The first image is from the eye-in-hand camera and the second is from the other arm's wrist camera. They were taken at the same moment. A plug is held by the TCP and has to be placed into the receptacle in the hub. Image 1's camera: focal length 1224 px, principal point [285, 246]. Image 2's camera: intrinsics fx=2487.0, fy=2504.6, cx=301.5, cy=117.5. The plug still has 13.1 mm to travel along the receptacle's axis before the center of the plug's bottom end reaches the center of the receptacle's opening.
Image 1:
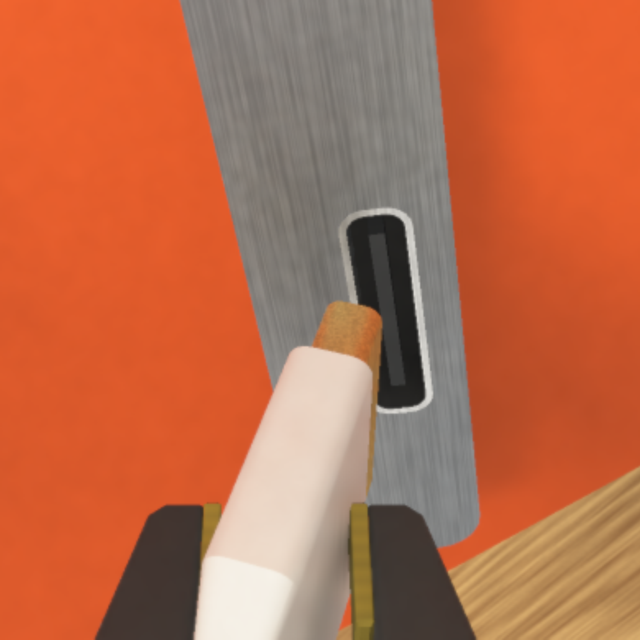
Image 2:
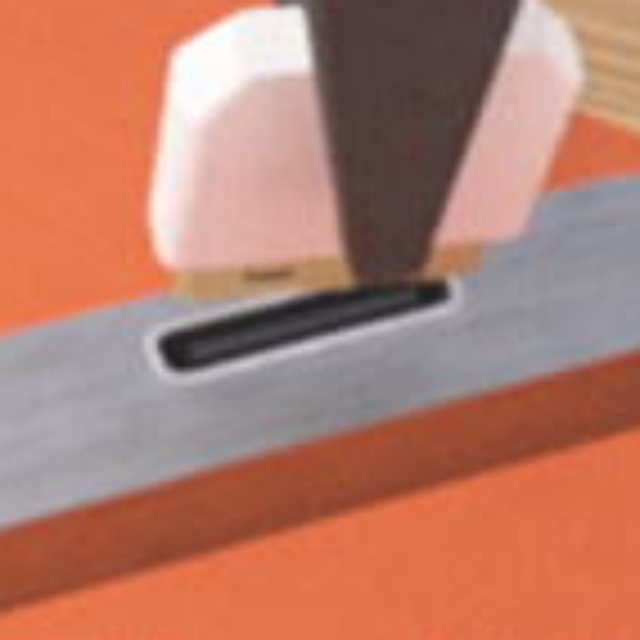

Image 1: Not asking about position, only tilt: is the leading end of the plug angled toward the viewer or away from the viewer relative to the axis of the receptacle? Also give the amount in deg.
Toward, 2 deg
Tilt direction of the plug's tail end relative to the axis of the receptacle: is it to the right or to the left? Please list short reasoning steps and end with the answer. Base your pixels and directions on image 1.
Leading end at [351, 398]
30 mm back along its center line: [274, 615]
If it were straight, that would be at [363, 616]
The difference has a component of 89.9 px to the left
At about 9.8 px/mm, that's 89.9 / 9.8 = 9.2 mm
Its tail end leans asin(9.2 / 30) = 18° that way, so its leading end points to the right
So: Left
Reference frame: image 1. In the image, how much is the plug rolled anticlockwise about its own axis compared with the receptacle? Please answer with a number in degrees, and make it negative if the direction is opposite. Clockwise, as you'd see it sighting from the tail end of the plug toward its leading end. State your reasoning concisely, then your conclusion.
Across its leading end, its midline runs from [325, 392] to [377, 405]
Matched to the receptacle, that would run from [325, 395] to [377, 402]
So it's rolled about 9° clockwise
So: -9
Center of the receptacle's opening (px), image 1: [388, 318]
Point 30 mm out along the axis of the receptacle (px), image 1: [406, 506]
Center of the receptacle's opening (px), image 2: [305, 318]
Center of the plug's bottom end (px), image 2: [326, 262]
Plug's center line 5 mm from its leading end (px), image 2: [332, 238]
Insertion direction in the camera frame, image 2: [-0.01, 0.76, 0.65]
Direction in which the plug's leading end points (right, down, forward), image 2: [-0.13, 0.54, 0.83]
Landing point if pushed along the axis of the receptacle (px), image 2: [324, 351]
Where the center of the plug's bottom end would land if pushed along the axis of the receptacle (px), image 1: [347, 323]
